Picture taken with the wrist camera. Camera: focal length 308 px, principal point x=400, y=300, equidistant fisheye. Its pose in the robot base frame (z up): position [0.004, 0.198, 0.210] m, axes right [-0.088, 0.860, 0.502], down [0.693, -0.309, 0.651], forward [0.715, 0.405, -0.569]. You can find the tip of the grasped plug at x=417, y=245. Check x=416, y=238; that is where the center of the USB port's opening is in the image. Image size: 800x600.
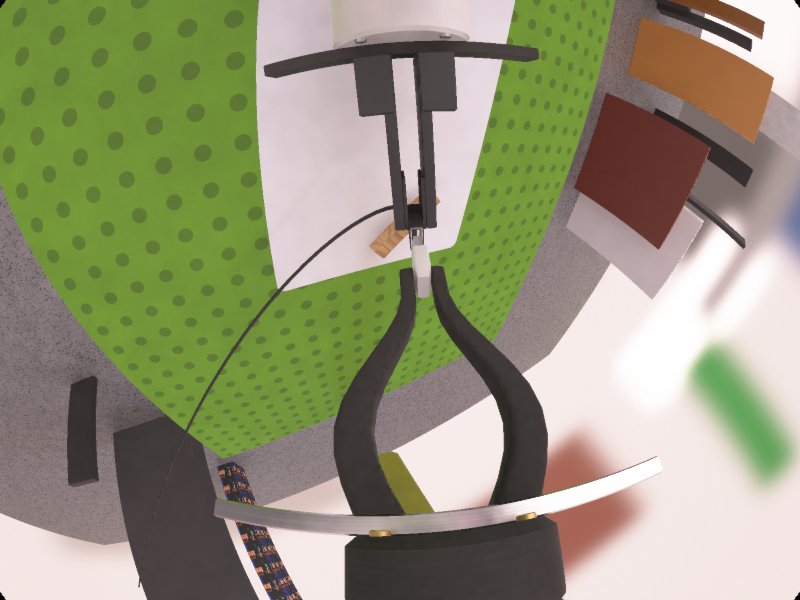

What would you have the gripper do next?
It's lined up and straight, so slide it straight in.
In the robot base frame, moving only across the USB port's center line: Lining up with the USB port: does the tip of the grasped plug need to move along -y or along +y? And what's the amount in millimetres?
0.0 mm
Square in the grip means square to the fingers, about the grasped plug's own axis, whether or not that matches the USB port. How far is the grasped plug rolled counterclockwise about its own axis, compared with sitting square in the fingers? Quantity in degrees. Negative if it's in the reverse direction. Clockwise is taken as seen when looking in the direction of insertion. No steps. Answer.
0
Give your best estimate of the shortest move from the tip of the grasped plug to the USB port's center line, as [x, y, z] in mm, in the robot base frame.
[0.0, 0.0, 0.0]
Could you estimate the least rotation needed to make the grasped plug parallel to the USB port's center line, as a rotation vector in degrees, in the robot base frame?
[0, 0, 0]
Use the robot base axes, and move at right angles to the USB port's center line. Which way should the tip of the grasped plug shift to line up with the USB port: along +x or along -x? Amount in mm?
0.0 mm
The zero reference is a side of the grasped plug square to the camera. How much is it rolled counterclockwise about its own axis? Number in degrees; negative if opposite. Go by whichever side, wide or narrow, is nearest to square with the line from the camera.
-4
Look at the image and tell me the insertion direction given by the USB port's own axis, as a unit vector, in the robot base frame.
[0.00, 0.47, -0.88]
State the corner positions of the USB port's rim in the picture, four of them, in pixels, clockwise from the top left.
x=411, y=229, x=421, y=228, x=421, y=248, x=412, y=248
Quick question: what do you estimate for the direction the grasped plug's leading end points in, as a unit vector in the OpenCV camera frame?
[-0.04, -0.72, 0.69]
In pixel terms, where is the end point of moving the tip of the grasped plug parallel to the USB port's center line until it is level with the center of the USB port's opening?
x=416, y=238
